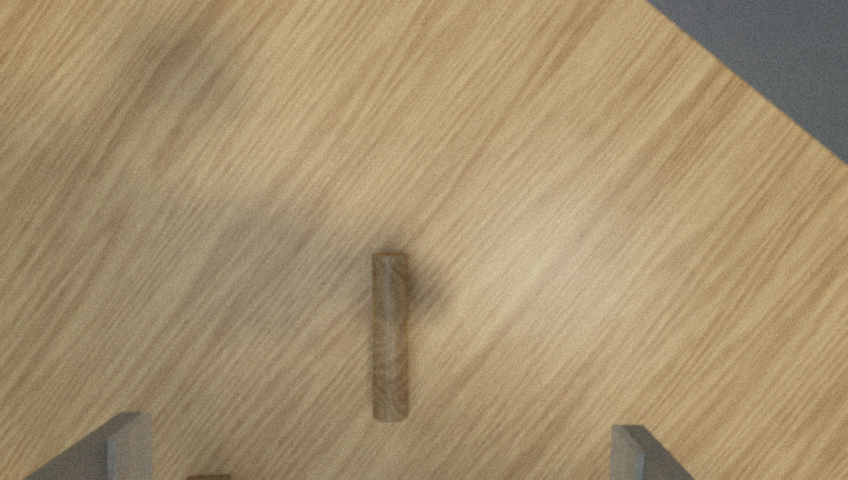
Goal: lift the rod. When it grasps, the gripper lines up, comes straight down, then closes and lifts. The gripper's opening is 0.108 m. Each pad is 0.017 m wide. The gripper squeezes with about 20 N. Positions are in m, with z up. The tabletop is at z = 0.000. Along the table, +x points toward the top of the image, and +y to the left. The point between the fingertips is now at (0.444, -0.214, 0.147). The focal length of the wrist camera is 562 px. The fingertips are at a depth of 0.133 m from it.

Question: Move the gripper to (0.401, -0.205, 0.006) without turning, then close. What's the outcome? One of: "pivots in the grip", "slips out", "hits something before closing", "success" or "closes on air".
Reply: success

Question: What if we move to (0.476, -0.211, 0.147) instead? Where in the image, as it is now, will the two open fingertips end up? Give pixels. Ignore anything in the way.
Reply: (137, 316) and (601, 327)

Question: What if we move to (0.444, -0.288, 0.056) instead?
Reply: (452, 347) and (725, 354)

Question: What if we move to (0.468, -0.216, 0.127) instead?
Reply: (195, 330) and (596, 340)

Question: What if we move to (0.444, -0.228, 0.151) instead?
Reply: (208, 456) and (680, 468)

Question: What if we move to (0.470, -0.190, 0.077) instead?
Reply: (180, 292) and (482, 299)

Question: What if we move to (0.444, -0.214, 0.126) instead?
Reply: (190, 414) and (585, 424)

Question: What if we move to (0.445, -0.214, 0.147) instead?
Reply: (153, 444) and (609, 456)
